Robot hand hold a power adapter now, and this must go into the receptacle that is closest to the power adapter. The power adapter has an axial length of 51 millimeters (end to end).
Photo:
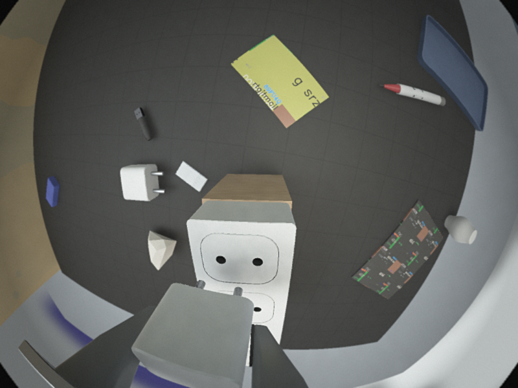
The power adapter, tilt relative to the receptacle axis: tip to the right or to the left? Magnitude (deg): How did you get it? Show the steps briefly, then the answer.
Tip at (220, 286)
50 mm back along its center line: (186, 378)
If it were straight, that would be at (192, 379)
The difference has a component of 6.1 px to the left
At about 3.07 px/mm, that's 6.1 / 3.07 = 2.0 mm
Its tail end leans asin(2.0 / 50) = 2° that way, so its tip points to the right
Final answer: 2 degrees right

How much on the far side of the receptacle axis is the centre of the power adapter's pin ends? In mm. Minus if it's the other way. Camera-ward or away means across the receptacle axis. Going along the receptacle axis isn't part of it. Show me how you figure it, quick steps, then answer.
Tip at (220, 286), receptacle at (239, 261)
Gap along the axis ≈ 10.5 mm
Pushed straight in, it lands at (224, 272)
Its miss has a component of 15.3 px further from the camera
Scale that way ≈ 1.42 px/mm
Offset = 15.3 / 1.42 = 10.8 mm
Final answer: +10.8

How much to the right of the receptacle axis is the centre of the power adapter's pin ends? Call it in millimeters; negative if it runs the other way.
-5.9

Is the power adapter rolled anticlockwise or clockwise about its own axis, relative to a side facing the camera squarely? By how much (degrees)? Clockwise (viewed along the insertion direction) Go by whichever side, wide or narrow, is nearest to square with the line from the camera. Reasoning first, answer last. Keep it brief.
Across its tip, its midline runs from (198, 281) to (243, 289)
Square to the camera, that would run from (198, 277) to (242, 293)
So it's rolled about 15° anticlockwise
Final answer: 15 degrees anticlockwise

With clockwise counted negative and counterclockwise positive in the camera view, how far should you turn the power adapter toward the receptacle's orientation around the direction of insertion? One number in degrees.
+5°

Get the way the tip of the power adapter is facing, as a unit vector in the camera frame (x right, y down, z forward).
[0.09, -0.29, 0.95]

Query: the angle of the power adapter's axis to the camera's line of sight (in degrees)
47

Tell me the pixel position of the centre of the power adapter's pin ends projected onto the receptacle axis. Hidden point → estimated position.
(236, 274)
